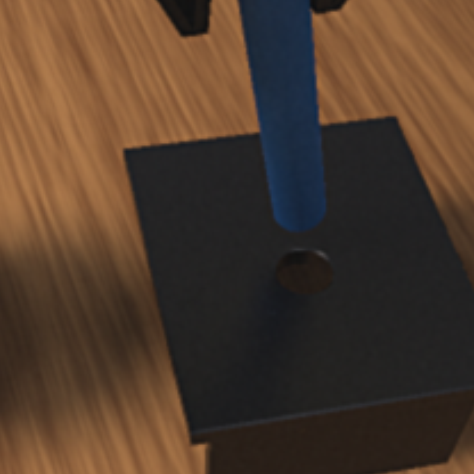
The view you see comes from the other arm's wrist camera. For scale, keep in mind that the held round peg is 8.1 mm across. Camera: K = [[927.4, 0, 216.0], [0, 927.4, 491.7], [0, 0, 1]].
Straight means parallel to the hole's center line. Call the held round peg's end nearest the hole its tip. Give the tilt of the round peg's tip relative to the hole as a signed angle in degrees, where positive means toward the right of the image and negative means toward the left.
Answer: +8.4°

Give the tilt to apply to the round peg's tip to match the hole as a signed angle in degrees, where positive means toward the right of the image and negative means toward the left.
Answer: -8.4°

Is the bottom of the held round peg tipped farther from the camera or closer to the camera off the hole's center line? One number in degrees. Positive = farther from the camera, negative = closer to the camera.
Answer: 14.9

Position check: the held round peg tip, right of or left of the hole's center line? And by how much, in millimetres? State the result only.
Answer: left, 2.3 mm

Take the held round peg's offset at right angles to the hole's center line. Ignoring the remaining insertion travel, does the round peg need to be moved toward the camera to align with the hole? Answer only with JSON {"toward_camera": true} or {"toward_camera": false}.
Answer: {"toward_camera": true}
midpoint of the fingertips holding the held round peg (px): x=250, y=1
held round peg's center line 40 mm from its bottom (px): x=275, y=11
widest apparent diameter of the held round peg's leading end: 53 px
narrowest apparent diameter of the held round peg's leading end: 45 px
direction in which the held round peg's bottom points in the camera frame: [0.15, 0.27, 0.95]
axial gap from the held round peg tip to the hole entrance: 8.1 mm
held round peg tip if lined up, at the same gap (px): x=310, y=233
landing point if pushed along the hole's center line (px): x=294, y=246
